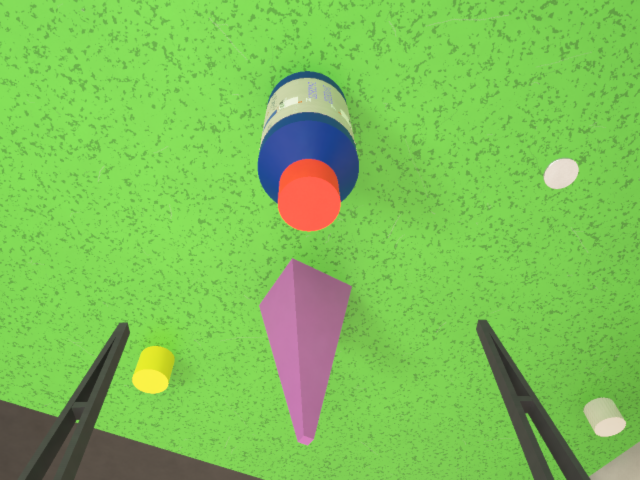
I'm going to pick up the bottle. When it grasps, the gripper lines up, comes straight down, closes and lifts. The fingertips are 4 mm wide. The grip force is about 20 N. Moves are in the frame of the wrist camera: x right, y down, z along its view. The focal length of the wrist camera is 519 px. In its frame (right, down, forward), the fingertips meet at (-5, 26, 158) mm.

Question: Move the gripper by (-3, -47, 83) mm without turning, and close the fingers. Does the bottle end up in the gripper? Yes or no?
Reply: Yes

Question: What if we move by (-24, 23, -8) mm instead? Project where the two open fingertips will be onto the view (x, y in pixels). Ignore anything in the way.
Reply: (34, 412) and (404, 407)

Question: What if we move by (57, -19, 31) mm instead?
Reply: (318, 261) and (607, 260)
